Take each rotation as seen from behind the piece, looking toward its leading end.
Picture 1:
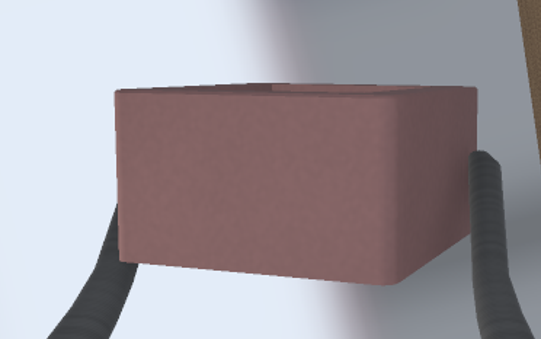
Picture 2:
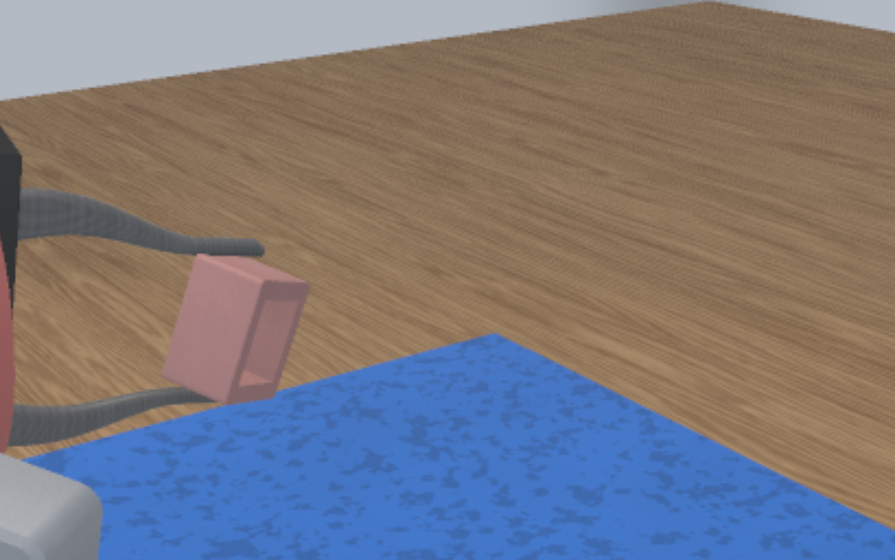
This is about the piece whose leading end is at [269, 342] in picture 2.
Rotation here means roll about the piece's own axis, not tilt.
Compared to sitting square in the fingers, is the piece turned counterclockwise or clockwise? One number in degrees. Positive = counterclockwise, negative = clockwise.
18
